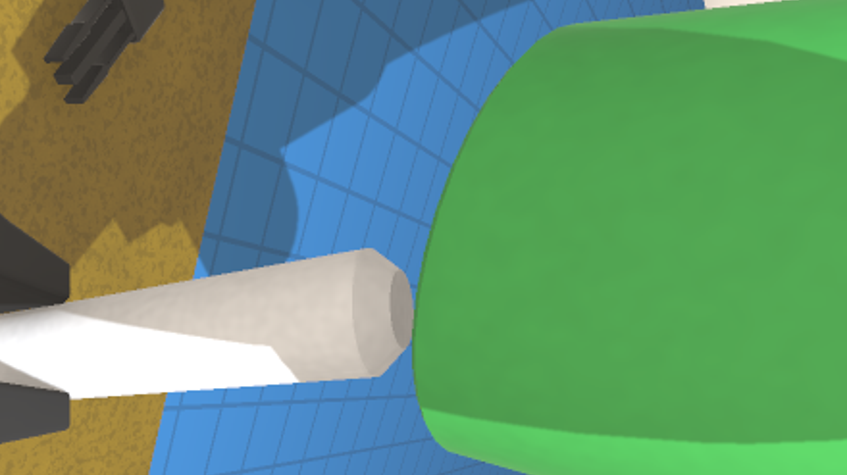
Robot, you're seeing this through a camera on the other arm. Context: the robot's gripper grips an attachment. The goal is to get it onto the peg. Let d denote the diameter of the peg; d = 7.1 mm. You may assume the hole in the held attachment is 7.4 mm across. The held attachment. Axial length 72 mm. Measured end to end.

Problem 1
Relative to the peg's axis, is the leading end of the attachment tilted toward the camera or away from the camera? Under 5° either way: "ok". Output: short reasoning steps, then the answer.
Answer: If it were straight, the attachment would be seen about 81° from end-on
It's seen about 69° from end-on
Its back end leans 81 - 69 = 12° toward the camera, so its leading end points away from the camera
=> Away

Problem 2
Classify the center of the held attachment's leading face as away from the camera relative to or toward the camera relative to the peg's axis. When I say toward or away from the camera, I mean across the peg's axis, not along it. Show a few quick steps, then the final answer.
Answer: Leading end at (521, 257), peg at (402, 309)
Gap along the axis ≈ 6.0 mm
Pushed straight on, it lands at (381, 278)
Its miss has a component of 18.6 px toward the camera
Scale that way ≈ 5.8 px/mm
Offset = 18.6 / 5.8 = 3.2 mm
=> Toward

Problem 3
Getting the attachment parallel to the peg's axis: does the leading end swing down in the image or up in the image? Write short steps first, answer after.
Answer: Leading end at (521, 257)
10 mm back along its center line: (824, 285)
If it were straight, that would be at (842, 208)
The difference has a component of 74.5 px down in the image
At about 27.86 px/mm, that's 74.5 / 27.86 = 2.7 mm
Its back end leans asin(2.7 / 10) = 16° that way, so its leading end points up in the image
=> Down
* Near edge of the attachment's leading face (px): (420, 253)
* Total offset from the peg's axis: 3.6 mm
